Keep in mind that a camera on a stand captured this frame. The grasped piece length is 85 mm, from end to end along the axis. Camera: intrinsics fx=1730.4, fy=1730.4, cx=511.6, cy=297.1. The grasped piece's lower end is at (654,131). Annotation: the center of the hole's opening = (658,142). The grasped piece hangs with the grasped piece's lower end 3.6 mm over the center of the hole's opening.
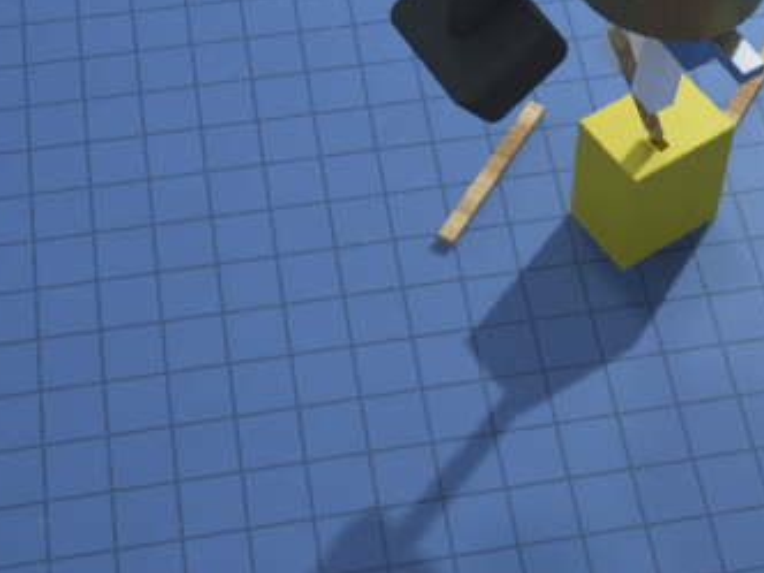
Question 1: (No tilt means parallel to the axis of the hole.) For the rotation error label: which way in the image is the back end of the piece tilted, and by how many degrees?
Left, 12°

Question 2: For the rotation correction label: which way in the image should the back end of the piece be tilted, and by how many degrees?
Right, 12°

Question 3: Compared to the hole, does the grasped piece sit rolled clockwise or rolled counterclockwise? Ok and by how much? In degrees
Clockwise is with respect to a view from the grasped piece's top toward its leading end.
Hard to tell from this view: somewhere between 15 degrees clockwise and 20 degrees counterclockwise. A closer look or another angle would help.

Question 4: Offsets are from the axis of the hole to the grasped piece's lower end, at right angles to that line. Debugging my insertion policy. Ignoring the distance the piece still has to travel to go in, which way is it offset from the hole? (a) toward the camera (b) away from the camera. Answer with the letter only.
b

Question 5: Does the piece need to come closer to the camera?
Yes.

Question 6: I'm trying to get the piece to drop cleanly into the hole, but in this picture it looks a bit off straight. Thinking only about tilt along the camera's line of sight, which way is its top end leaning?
Toward the camera

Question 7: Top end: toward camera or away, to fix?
away
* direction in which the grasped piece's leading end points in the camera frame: [0.23, 0.30, 0.93]
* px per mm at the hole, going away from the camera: 1.9
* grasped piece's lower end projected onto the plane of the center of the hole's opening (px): (653,136)
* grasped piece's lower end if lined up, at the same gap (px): (659,136)
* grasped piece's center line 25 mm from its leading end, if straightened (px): (660,89)
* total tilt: 22 degrees
